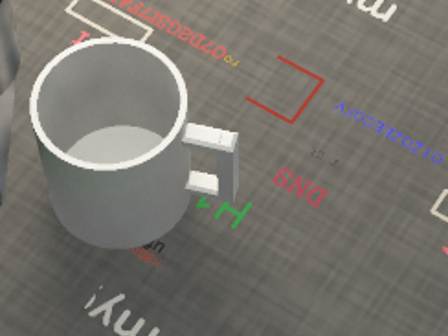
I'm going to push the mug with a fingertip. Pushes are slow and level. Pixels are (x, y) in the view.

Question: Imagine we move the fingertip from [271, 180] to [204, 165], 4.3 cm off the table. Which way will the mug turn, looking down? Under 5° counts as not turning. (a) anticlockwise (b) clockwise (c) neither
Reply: c

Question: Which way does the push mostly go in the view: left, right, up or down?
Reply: left
